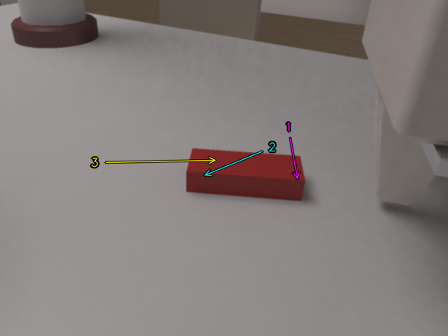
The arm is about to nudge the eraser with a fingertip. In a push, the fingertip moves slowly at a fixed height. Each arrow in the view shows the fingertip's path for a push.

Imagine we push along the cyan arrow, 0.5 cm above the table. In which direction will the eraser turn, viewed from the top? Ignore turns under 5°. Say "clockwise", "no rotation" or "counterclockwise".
counterclockwise
